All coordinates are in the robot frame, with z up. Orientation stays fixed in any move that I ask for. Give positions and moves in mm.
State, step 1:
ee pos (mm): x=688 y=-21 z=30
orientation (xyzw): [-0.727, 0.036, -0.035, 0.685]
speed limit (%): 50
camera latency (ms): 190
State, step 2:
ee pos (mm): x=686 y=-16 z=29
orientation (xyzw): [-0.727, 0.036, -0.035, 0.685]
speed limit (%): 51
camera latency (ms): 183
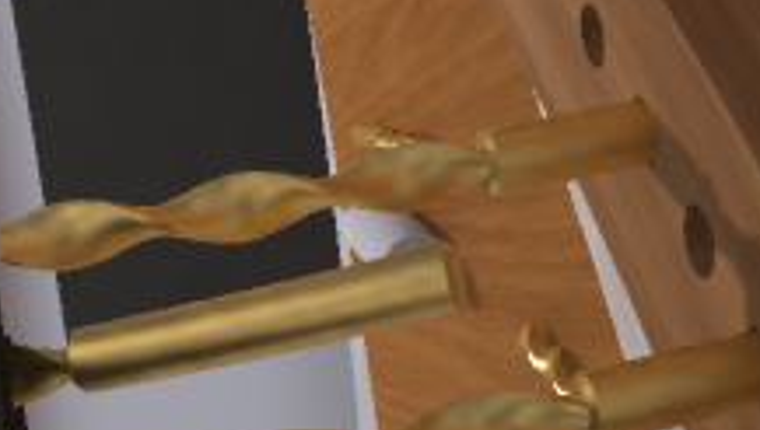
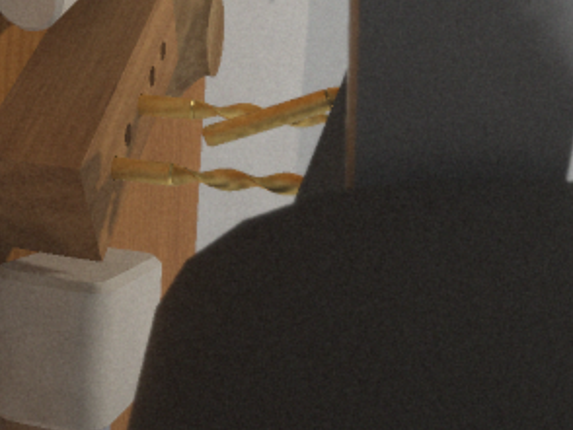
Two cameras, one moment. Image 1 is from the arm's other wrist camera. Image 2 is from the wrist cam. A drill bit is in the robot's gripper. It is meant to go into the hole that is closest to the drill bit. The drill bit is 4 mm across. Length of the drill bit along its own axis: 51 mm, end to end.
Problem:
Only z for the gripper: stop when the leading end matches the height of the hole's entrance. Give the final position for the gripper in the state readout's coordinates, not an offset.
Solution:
x=686 y=-16 z=15
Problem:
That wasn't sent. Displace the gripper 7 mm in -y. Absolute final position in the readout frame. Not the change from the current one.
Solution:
x=686 y=-23 z=29
